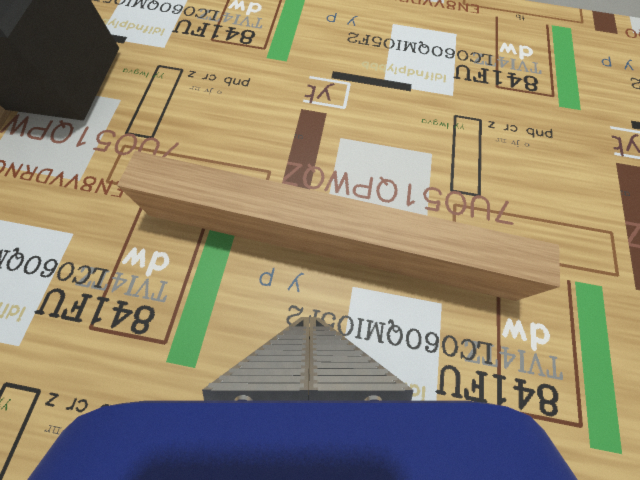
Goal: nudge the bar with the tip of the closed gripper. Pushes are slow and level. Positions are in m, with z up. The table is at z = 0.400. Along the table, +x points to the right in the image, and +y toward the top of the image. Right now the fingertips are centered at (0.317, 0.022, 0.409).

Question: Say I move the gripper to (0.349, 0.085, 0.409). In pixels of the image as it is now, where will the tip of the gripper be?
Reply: (373, 196)

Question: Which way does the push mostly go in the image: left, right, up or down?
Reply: up

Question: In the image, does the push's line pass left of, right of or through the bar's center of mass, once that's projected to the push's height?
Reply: Right of it

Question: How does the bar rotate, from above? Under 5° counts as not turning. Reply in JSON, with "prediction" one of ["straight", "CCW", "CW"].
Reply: {"prediction": "CCW"}
